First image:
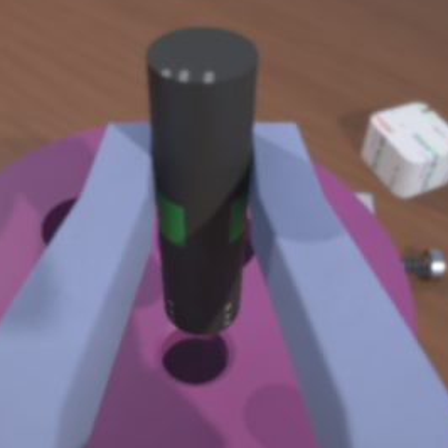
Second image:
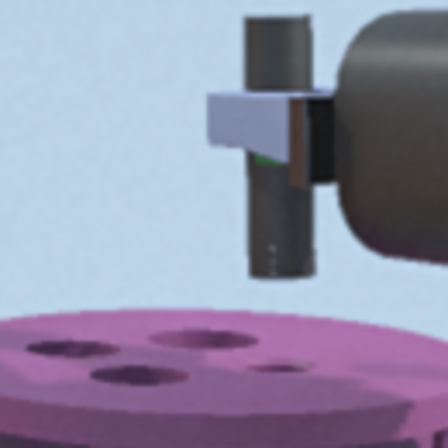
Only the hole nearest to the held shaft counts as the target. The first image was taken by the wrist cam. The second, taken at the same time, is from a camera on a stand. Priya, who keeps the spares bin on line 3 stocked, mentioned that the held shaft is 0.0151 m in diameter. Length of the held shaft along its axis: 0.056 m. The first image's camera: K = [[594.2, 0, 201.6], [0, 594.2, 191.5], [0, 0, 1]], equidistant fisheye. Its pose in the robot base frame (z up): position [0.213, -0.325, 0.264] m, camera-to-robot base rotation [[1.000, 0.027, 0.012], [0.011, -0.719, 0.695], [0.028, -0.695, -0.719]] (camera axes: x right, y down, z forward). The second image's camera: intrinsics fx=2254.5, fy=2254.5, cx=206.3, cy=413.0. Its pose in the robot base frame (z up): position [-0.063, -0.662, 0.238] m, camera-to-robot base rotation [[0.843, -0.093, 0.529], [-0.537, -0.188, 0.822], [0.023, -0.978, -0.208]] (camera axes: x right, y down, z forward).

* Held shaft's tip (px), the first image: (202, 303)
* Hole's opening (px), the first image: (194, 350)
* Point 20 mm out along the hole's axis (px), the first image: (196, 302)
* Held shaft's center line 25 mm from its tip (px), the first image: (202, 216)
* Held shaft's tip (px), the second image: (282, 276)
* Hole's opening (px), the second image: (275, 364)
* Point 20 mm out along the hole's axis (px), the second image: (278, 274)
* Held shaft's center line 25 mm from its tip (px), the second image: (279, 161)
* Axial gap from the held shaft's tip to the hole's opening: 19.6 mm
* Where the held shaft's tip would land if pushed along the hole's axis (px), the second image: (279, 364)
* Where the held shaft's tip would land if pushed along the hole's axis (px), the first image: (199, 351)
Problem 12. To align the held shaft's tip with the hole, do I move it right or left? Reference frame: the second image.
Left
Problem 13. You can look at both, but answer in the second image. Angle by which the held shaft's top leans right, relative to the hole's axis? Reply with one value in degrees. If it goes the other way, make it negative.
-3
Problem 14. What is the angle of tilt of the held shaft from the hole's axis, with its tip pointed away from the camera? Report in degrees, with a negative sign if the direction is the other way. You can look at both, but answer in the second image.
-1
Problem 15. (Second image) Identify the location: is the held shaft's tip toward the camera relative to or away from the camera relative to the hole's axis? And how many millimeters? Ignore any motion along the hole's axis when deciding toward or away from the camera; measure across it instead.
0.6 mm away
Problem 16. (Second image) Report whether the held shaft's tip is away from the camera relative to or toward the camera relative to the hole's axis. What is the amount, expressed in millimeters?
0.6 mm away
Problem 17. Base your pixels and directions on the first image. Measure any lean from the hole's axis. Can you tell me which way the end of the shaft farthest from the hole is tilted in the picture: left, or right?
Left
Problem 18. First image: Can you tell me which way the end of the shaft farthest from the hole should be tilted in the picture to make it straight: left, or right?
Right
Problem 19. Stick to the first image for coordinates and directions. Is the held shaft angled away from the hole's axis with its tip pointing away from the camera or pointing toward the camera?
Toward
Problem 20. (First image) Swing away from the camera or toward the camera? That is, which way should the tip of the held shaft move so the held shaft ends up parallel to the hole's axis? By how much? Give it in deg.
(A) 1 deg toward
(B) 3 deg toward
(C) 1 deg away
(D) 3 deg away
D
